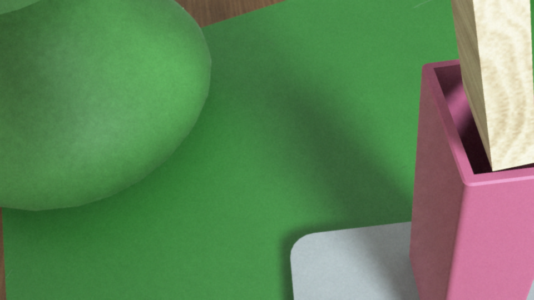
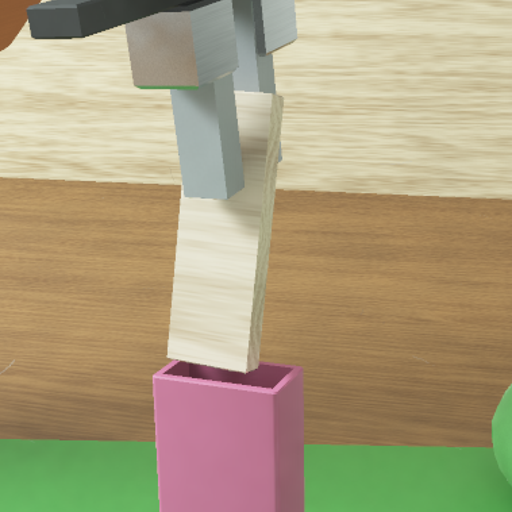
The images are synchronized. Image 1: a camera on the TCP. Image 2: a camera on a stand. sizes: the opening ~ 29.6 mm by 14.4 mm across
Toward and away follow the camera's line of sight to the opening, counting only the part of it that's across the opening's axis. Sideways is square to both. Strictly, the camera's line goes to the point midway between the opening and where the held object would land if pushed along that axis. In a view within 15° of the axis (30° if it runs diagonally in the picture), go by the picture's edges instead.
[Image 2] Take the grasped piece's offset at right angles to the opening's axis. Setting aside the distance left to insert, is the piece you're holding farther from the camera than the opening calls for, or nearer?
Farther
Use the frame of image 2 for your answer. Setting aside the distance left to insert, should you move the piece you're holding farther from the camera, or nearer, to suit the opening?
Nearer
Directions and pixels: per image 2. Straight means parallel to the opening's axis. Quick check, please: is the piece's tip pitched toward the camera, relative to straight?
Yes
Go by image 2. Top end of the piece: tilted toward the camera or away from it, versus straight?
Away
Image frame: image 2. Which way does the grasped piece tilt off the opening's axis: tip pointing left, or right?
left
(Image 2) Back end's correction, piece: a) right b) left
b
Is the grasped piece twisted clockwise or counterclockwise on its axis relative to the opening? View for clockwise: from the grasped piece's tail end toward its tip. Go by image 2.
clockwise
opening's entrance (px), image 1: [490, 111]
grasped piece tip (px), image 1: [497, 124]
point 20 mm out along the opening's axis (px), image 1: [506, 24]
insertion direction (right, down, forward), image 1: [0.14, 0.68, 0.72]
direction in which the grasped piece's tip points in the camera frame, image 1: [0.33, 0.67, 0.67]
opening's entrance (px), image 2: [228, 371]
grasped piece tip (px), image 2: [212, 364]
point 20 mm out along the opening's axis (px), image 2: [226, 294]
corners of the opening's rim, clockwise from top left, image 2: [162, 373], [188, 354], [293, 368], [272, 388]
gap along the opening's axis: 1.1 mm
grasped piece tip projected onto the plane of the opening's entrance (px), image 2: [212, 368]
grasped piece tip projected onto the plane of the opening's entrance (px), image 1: [496, 128]
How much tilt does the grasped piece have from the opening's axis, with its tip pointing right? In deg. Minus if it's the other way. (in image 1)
+11
